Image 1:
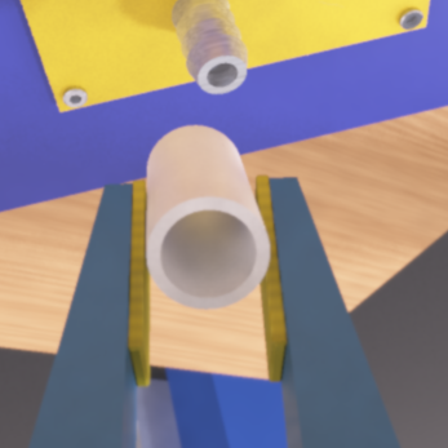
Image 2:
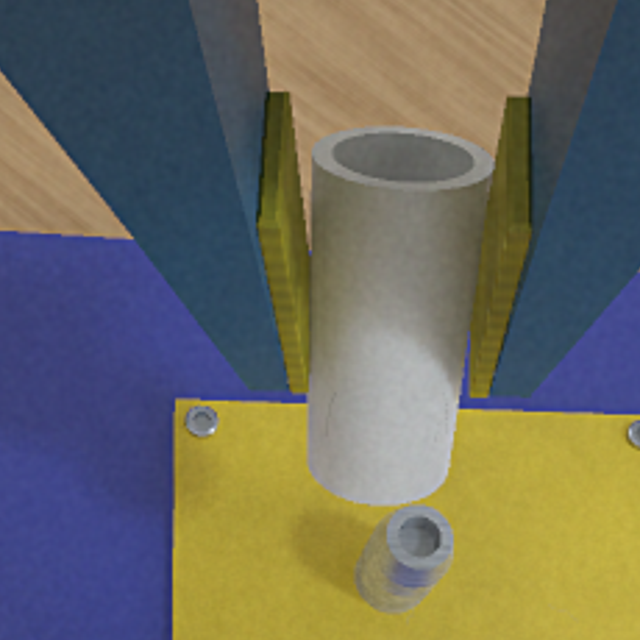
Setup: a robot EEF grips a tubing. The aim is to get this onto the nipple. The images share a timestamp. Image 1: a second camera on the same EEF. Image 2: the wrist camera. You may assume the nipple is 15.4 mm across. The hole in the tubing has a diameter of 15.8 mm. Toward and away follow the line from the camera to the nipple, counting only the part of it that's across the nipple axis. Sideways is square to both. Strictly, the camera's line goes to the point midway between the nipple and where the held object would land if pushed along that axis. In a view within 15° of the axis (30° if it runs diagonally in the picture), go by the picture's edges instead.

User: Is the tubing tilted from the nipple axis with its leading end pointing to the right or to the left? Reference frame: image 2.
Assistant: Right
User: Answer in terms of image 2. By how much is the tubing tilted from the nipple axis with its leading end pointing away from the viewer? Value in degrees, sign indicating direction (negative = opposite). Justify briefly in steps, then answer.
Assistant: Leading end at [377, 462]
30 mm back along its center line: [394, 257]
If it were straight, that would be at [427, 352]
The difference has a component of 88.1 px away from the viewer
At about 7.41 px/mm, that's 88.1 / 7.41 = 11.9 mm
Its tail end leans asin(11.9 / 30) = 23° that way, so its leading end points toward the viewer
Final answer: -23
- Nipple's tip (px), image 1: [222, 75]
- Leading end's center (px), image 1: [194, 170]
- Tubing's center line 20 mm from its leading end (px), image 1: [200, 205]
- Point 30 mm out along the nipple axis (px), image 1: [254, 167]
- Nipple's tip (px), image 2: [420, 536]
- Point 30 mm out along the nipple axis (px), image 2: [467, 468]
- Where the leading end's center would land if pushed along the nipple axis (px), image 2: [348, 528]
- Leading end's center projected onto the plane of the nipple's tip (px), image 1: [170, 82]
